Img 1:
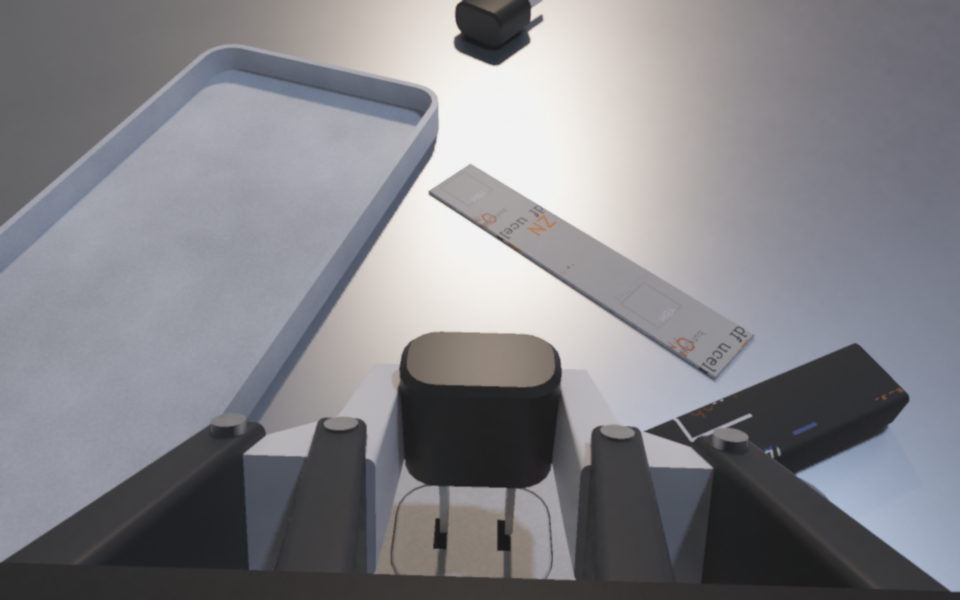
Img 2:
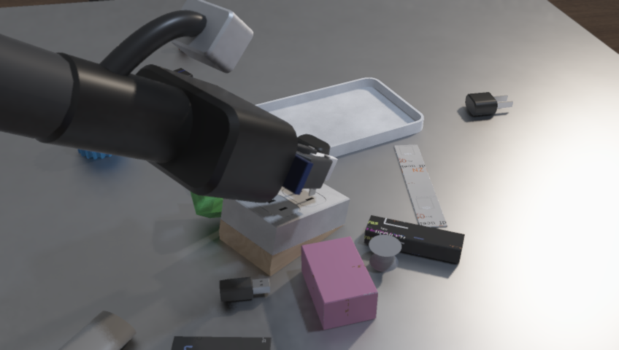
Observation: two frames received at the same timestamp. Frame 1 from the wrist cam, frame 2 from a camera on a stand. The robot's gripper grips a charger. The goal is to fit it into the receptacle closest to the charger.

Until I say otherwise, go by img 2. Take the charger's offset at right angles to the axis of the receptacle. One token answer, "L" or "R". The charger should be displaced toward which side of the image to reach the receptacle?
L

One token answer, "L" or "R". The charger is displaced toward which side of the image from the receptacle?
R
